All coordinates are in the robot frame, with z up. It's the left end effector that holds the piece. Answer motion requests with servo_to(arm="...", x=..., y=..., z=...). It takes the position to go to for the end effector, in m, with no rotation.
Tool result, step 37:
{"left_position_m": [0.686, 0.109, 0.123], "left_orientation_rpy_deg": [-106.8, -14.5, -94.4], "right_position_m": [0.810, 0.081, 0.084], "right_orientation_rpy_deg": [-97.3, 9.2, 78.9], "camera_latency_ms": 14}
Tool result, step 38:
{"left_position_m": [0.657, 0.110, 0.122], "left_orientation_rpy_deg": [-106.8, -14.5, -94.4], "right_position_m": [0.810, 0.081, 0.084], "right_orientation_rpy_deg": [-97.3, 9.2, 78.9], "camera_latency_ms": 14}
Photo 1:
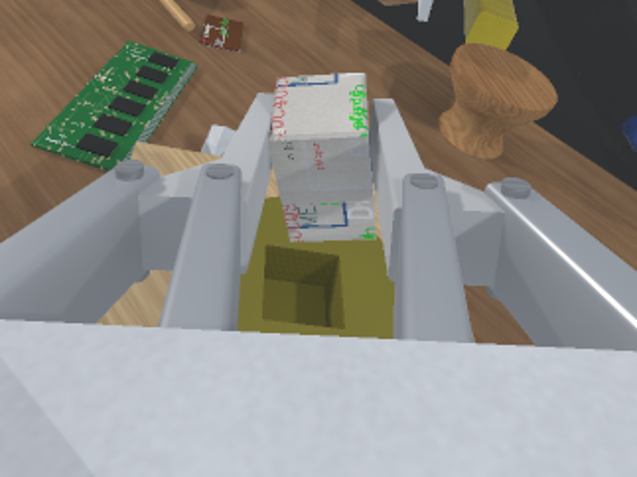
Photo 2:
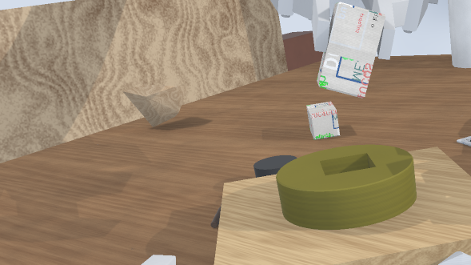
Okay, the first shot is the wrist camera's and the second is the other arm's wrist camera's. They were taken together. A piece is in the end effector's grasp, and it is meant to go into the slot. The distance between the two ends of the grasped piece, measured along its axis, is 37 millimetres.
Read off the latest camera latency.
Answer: 14 ms
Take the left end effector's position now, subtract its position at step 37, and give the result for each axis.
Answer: [-0.029, 0.001, -0.001]
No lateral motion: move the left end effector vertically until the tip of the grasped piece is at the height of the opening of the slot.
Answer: servo_to(arm="left", x=0.657, y=0.110, z=0.086)
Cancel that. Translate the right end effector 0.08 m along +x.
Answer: servo_to(arm="right", x=0.890, y=0.081, z=0.084)
